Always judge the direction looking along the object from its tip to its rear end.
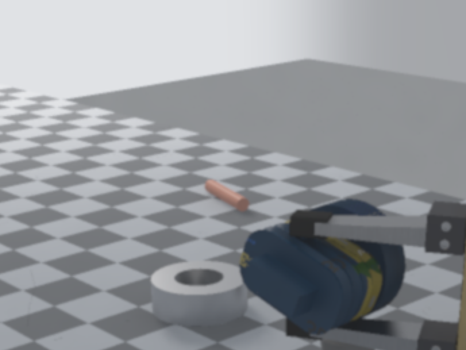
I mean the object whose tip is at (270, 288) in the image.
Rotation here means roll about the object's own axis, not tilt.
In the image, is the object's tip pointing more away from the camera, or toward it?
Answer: Toward
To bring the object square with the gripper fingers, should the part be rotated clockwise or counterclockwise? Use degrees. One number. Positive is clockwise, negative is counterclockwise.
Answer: -19.3
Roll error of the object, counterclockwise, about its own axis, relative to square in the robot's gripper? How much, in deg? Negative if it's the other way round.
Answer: -19.3
